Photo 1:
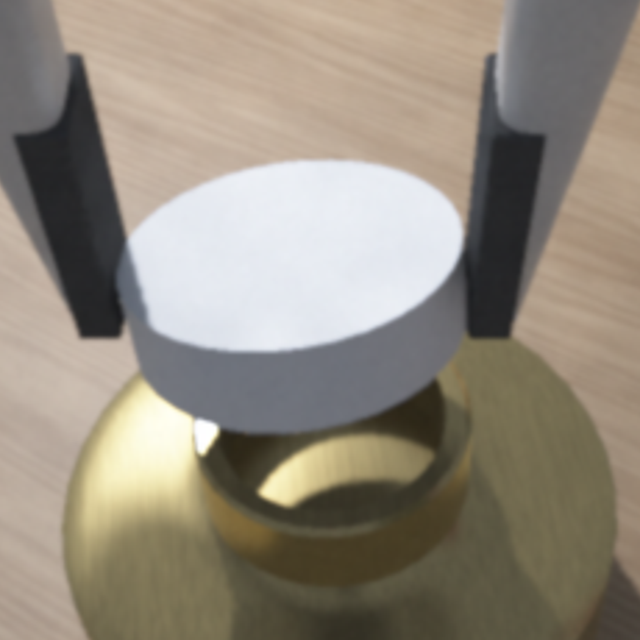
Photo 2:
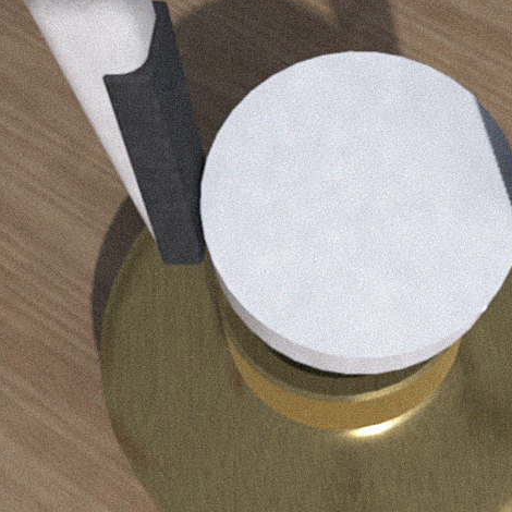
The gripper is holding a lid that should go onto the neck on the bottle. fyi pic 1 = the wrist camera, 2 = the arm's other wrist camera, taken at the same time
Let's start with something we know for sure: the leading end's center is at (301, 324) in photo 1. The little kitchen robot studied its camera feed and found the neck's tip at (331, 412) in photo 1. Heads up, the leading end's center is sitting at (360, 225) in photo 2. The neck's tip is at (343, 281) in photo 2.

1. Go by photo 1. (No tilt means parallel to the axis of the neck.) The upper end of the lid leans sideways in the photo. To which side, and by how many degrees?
Left, 2°
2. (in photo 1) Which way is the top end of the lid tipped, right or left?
It's tipped left.
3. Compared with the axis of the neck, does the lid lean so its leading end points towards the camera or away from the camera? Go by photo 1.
Towards
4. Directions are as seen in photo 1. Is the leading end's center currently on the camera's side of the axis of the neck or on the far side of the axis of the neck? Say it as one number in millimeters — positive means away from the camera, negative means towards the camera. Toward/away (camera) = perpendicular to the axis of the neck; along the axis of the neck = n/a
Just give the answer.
0.4
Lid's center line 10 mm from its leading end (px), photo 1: (291, 261)
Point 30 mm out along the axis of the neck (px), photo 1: (317, 264)
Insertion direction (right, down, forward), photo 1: [0.04, 0.70, 0.71]
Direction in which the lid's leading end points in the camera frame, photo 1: [0.10, 0.83, 0.55]
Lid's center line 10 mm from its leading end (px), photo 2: (363, 203)
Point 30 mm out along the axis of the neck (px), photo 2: (339, 185)
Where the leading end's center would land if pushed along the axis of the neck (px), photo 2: (361, 282)
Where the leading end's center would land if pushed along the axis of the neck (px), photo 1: (311, 412)
